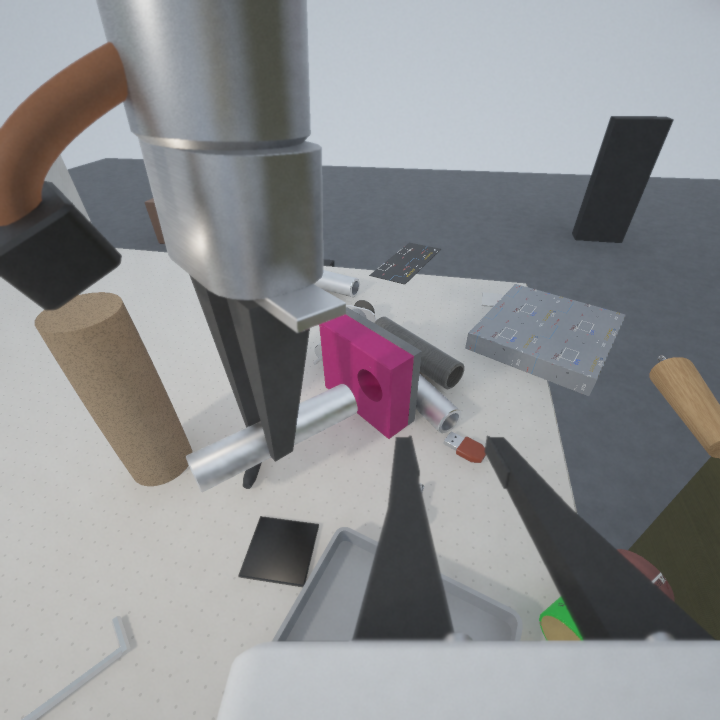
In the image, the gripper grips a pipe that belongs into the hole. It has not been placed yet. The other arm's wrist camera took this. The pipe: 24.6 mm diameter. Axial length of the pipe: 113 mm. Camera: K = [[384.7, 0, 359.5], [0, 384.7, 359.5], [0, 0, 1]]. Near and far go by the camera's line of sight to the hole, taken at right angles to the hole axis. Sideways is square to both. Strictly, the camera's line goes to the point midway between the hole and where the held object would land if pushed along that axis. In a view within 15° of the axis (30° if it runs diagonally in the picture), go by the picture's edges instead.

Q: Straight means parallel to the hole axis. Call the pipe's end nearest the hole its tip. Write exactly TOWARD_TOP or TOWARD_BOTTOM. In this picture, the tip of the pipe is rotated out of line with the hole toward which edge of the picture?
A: TOWARD_BOTTOM
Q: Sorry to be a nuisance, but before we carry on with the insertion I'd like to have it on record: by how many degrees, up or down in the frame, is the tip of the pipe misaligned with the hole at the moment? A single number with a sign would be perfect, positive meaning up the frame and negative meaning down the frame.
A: -5°
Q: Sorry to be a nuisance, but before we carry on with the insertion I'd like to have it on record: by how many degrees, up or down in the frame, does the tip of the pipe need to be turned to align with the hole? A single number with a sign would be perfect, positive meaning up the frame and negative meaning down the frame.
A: +5°
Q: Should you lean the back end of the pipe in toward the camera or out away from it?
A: toward
